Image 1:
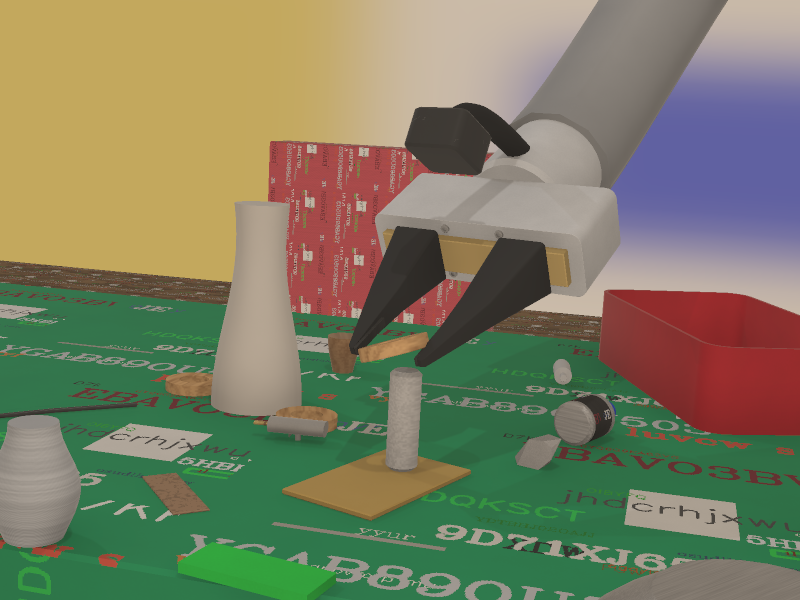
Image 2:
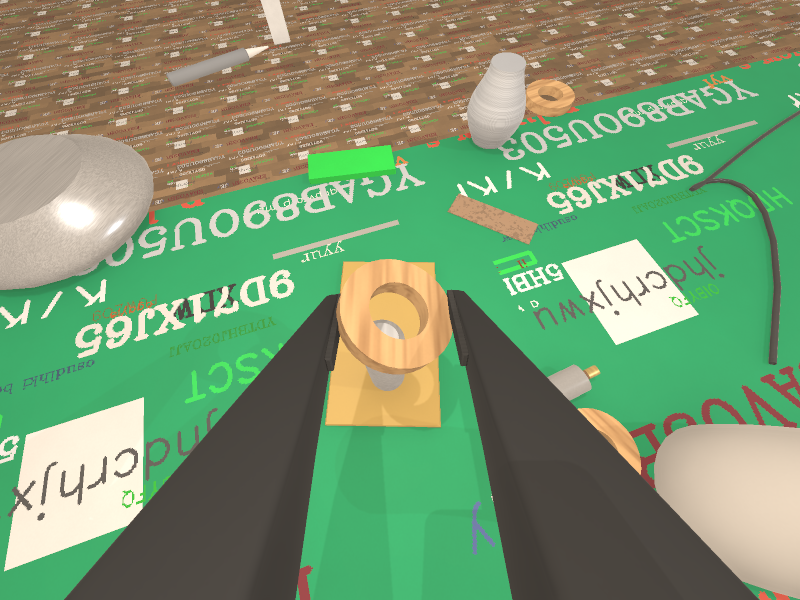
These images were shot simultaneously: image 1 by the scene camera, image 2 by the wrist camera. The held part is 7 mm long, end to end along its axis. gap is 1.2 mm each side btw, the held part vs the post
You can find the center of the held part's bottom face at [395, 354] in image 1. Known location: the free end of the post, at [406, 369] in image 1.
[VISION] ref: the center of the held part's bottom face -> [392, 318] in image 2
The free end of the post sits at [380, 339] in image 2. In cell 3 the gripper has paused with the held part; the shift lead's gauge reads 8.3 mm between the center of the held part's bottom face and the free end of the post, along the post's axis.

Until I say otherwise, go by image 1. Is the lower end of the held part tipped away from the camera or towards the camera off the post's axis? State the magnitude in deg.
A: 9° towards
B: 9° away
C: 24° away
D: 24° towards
A

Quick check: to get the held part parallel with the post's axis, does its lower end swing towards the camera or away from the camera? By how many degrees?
away, 9°

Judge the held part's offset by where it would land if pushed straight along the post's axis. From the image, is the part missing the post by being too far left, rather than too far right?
Yes

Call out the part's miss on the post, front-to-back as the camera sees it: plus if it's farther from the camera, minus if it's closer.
-1.3 mm

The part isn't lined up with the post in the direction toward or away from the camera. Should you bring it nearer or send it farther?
Farther

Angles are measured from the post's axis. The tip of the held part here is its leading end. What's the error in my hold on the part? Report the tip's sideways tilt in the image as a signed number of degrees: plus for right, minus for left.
17°
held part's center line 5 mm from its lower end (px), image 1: [393, 344]
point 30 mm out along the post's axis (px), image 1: [409, 312]
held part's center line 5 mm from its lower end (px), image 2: [397, 312]
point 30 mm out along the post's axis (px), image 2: [373, 301]
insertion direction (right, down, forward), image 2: [0.01, 0.44, 0.90]
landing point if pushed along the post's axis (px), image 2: [393, 327]
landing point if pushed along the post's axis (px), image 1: [394, 369]

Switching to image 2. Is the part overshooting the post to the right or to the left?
right

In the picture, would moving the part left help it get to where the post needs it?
Yes

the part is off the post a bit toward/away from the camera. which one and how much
away, 3.7 mm
